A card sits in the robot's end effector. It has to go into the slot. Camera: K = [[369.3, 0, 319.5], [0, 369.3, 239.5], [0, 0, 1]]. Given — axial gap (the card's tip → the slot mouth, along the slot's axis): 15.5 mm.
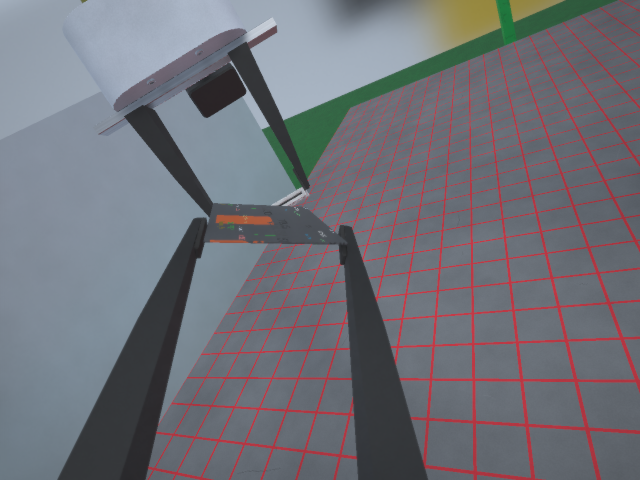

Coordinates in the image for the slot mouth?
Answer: [264, 214]

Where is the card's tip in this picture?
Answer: [260, 205]

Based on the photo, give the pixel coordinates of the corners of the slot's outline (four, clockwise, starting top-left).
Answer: [229, 234], [299, 192], [300, 194], [230, 236]

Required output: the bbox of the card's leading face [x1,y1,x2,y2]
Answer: [215, 203, 302, 208]

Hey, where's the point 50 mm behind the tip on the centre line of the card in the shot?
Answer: [269, 222]

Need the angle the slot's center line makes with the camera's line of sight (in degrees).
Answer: 7°

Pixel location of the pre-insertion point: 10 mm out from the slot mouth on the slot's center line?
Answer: [262, 215]

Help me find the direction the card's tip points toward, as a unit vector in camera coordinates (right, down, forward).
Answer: [-0.23, -0.25, 0.94]

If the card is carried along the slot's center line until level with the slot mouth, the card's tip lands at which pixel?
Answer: [263, 205]

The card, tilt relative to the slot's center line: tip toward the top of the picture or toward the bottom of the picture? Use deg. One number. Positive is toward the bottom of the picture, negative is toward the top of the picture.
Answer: -8

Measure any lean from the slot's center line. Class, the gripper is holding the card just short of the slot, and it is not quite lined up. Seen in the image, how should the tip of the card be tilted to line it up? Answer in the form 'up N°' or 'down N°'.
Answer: down 8°

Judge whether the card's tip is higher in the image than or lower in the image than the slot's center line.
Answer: higher

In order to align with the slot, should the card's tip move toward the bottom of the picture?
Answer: yes

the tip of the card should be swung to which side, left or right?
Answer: right

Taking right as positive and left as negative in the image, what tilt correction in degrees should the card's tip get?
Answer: 12°

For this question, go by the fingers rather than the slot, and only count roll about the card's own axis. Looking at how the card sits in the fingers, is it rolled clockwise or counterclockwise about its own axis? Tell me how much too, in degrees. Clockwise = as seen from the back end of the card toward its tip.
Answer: 0°

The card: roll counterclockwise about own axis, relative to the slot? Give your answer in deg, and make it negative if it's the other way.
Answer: -34
